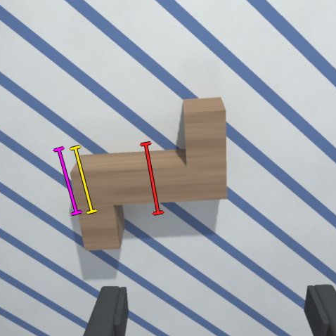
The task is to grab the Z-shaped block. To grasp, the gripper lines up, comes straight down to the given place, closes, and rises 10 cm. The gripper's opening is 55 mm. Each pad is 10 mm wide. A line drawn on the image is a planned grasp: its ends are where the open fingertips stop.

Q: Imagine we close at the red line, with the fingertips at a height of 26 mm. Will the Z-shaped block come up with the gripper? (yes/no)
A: yes
